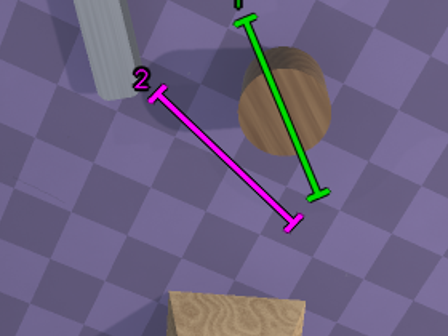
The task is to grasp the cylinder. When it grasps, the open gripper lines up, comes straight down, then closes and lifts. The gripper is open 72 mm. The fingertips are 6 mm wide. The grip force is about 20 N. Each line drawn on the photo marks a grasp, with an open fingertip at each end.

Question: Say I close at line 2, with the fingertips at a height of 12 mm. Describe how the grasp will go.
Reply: The fingers miss it, and close on air.
